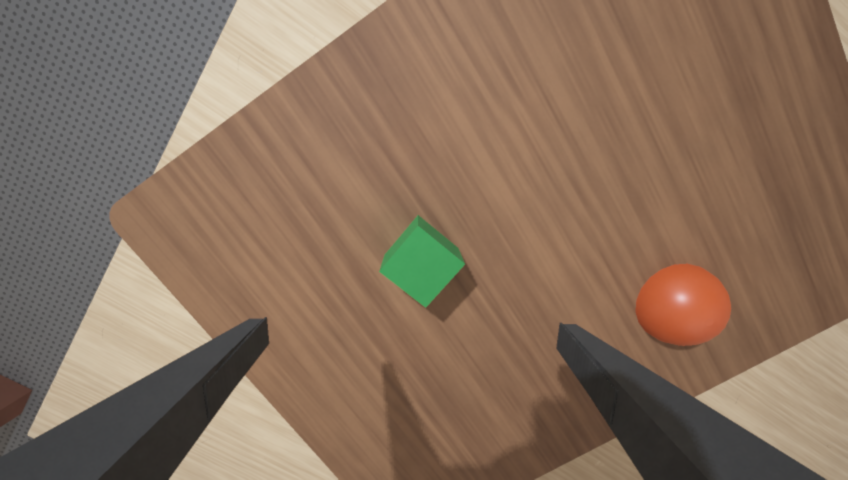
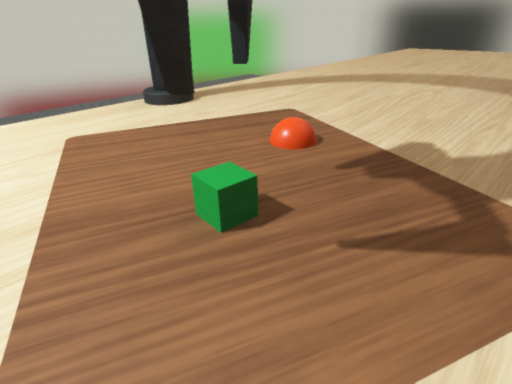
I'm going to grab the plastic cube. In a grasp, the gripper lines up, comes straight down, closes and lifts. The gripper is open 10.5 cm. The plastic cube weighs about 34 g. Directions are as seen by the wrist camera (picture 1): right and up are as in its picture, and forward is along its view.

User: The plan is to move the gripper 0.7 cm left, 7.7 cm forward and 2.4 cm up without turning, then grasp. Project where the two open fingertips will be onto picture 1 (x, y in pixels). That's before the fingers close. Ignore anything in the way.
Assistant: [316, 254] and [496, 257]

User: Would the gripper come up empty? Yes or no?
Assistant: No

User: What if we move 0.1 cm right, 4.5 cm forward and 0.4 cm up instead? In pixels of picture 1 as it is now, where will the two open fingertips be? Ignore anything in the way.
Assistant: [311, 297] and [526, 301]

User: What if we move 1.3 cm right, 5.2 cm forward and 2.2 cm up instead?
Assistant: [339, 261] and [544, 266]

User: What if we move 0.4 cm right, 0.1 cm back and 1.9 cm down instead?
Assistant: [278, 383] and [569, 387]

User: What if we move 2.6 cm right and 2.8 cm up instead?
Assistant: [340, 251] and [628, 257]

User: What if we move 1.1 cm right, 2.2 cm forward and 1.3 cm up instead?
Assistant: [316, 285] and [562, 290]

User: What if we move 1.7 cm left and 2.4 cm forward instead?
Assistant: [253, 316] and [497, 320]
